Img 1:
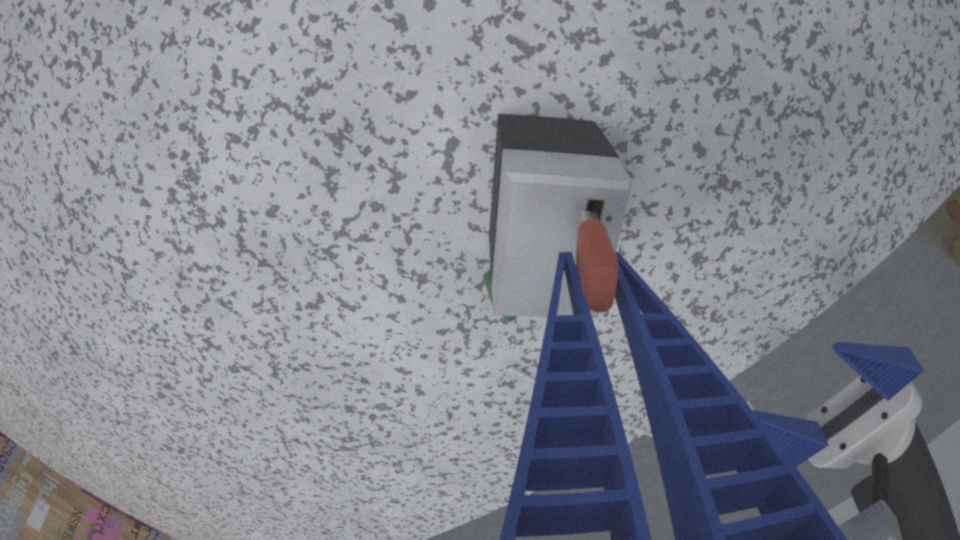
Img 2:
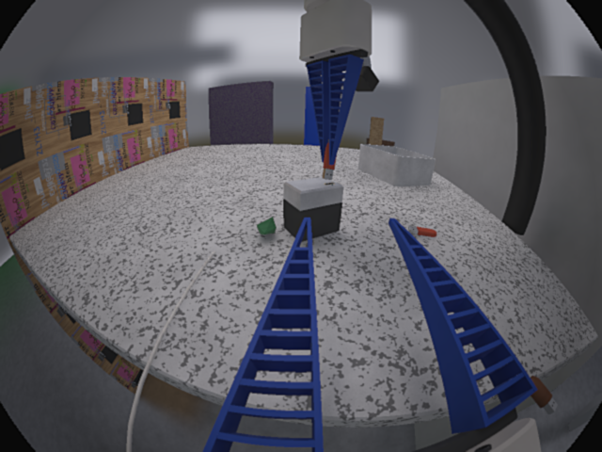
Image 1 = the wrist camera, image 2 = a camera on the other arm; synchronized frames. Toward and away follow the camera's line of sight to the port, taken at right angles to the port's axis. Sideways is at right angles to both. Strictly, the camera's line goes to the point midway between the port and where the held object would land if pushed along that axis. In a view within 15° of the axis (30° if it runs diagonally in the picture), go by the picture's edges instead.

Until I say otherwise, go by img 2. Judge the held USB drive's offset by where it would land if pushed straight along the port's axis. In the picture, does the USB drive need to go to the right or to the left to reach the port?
It needs to go to the right.

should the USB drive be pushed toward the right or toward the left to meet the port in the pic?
toward the right

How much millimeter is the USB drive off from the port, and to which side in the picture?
3.1 mm to the left

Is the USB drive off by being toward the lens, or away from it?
Away from the lens, 0.9 mm.

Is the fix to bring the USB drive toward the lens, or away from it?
Toward the lens, 0.9 mm.

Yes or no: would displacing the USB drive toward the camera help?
Yes

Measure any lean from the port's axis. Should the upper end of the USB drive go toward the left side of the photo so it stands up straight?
Yes

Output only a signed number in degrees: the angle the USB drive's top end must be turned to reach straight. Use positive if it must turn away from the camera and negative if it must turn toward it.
-14
